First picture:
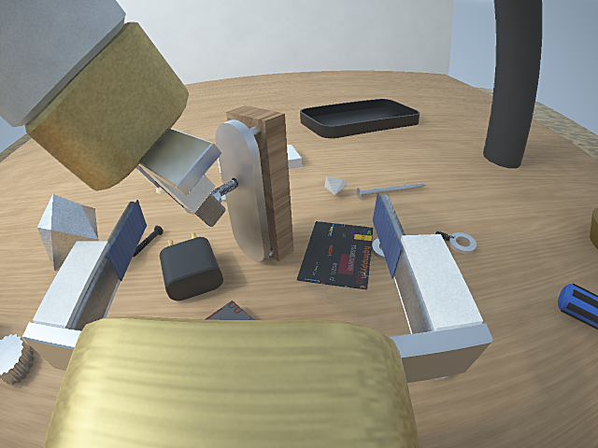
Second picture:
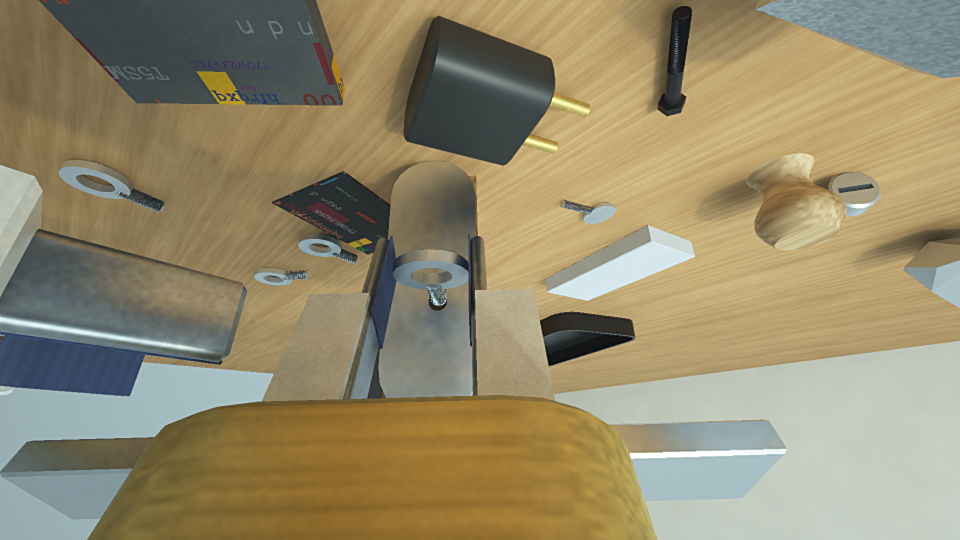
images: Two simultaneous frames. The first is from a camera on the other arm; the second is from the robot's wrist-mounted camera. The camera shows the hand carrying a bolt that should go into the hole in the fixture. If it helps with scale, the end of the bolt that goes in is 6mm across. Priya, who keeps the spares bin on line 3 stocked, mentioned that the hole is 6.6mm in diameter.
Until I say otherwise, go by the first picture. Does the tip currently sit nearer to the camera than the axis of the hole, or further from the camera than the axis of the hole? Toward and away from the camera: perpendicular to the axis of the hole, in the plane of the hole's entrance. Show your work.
The first picture: tip at (234, 184), hole at (235, 182)
The second picture: tip at (438, 298), hole at (437, 301)
Let g be the gap along the axis, d the offset away from the first picture's camera, and s the offset downward in the first picture
s ≈ 0.7 mm
In the first picture it looks 1.0 mm out along the axis: 0.87 g + 0.49 d = 1.0
In the second picture it looks 0.8 mm across the axis (right is positive): 0.95 d - 0.3 s = 0.8
Solving: g = 0.6 mm, d = 1.1 mm
Final answer: Further
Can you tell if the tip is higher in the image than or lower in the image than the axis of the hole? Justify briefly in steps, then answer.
Tip at (234, 184), hole at (235, 182)
Gap along the axis ≈ 0.6 mm
Pushed straight in, it lands at (234, 183)
Its miss has a component of 1.2 px toward the bottom of the picture
Scale that way ≈ 1.62 px/mm
Offset = 1.2 / 1.62 = 0.7 mm
Final answer: Lower
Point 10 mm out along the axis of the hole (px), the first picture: (222, 189)
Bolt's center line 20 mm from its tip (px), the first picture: (207, 198)
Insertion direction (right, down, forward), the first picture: [0.68, -0.47, 0.57]
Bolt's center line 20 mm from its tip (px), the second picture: (433, 276)
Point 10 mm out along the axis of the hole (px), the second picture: (434, 291)
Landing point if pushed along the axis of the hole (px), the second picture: (439, 298)
